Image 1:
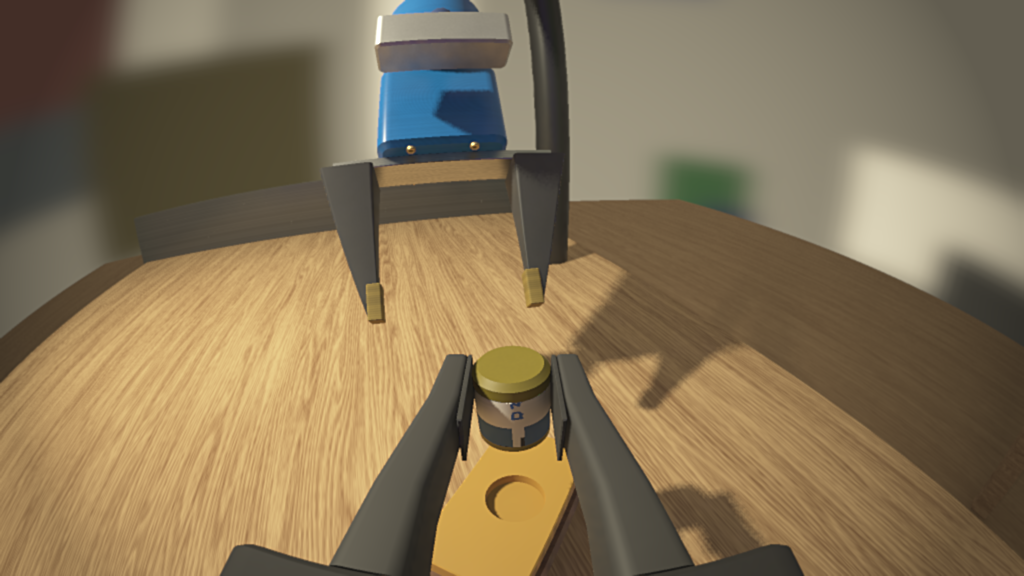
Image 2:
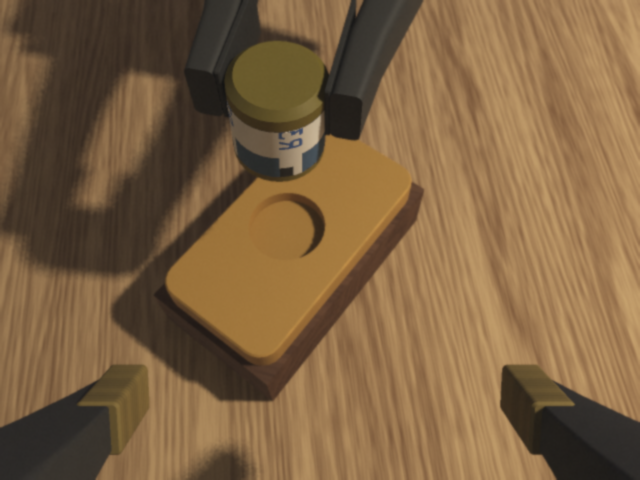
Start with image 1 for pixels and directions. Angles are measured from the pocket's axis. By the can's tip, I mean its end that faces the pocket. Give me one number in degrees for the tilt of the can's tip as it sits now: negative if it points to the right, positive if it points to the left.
-3°
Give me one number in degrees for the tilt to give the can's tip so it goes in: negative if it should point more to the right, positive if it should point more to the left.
+3°
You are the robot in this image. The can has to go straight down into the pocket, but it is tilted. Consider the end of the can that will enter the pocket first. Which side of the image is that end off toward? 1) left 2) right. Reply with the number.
2
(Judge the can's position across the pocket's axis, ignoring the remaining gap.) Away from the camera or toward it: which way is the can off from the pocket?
toward
